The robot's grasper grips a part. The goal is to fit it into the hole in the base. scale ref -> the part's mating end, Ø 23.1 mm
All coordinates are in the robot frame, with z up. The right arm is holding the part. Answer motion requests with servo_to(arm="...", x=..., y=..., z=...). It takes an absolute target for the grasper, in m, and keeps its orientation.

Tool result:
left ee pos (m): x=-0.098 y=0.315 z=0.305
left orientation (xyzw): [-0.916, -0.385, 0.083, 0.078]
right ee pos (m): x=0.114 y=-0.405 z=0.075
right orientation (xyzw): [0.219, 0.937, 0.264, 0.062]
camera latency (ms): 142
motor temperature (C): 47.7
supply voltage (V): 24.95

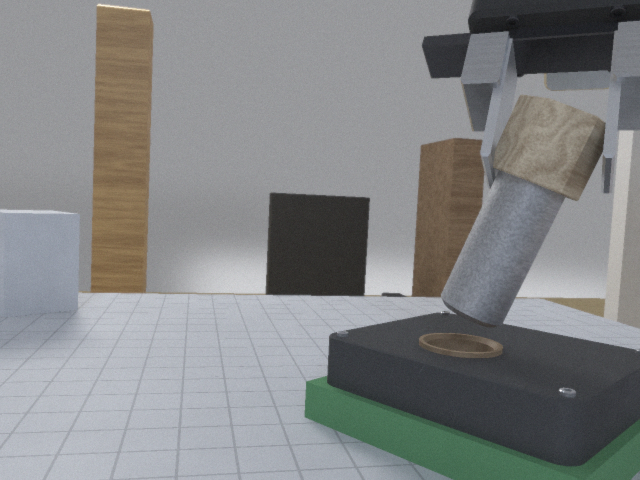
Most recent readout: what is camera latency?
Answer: 142 ms

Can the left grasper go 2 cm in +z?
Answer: servo_to(arm="left", x=-0.098, y=0.315, z=0.325)
